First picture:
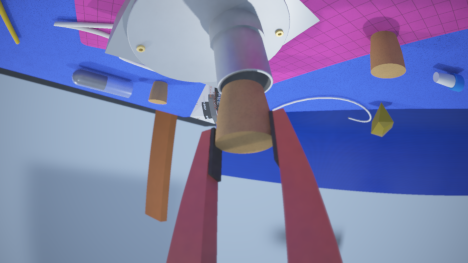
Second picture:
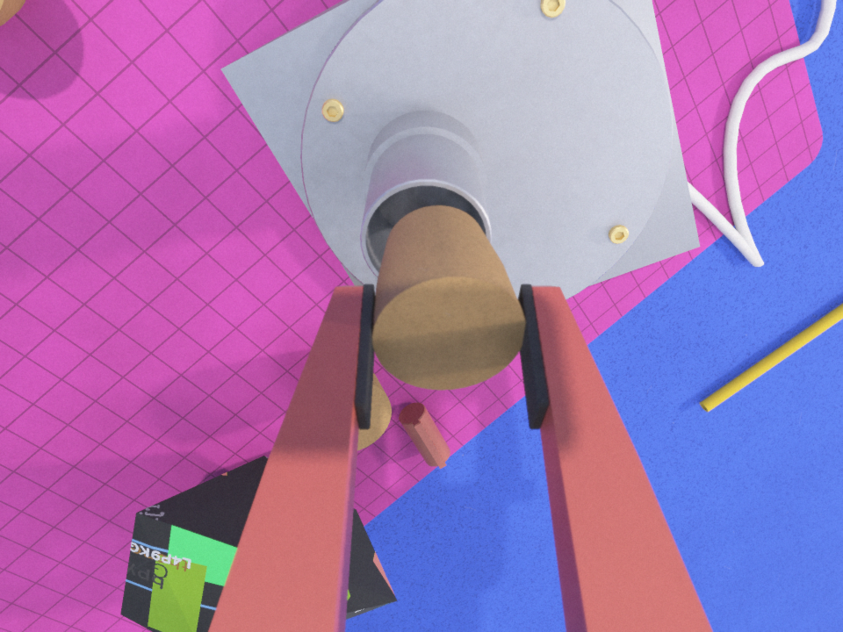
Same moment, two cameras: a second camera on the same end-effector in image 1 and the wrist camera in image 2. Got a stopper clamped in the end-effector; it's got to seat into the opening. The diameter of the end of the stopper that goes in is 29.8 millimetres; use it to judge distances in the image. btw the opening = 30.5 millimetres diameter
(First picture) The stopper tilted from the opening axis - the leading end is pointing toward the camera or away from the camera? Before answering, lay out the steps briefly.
If it were straight, the stopper would be seen about 59° from end-on
It's seen about 56° from end-on
Its back end leans 59 - 56 = 3° toward the camera, so its leading end points away from the camera
So: away
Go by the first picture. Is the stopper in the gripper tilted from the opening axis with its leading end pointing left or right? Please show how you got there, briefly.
Leading end at (242, 92)
30 mm back along its center line: (245, 139)
If it were straight, that would be at (250, 140)
The difference has a component of 5.2 px left
At about 1.88 px/mm, that's 5.2 / 1.88 = 2.8 mm
Its back end leans asin(2.8 / 30) = 5° that way, so its leading end points right
So: right
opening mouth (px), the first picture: (245, 86)
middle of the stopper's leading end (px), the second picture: (435, 249)
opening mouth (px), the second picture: (426, 242)
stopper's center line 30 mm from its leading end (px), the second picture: (448, 330)
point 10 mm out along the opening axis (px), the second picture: (426, 262)
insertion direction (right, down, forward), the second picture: [0.00, -0.58, 0.81]
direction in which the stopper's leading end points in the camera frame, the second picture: [-0.07, -0.65, 0.76]
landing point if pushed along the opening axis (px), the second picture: (435, 242)
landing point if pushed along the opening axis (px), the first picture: (242, 87)
